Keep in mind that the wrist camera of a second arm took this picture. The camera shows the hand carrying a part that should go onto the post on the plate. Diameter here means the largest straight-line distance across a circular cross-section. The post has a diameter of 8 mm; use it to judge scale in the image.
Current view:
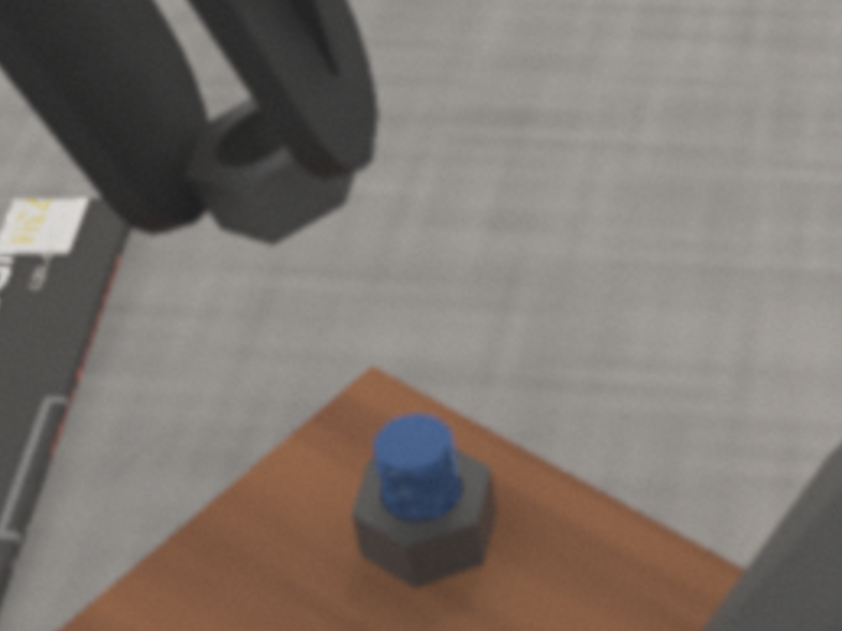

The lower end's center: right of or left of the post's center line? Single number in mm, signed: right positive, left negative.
-6
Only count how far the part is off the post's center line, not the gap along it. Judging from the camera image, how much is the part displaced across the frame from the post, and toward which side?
6 mm toward the left
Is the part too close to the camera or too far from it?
Too far
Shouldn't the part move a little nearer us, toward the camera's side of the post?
Yes
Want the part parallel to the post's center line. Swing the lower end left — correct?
yes
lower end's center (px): (294, 191)
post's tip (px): (412, 440)
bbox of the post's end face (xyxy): [373, 412, 451, 469]
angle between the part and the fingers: 0°
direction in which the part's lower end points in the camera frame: [0.36, 0.68, 0.63]
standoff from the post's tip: 30 mm
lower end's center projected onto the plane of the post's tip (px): (344, 421)
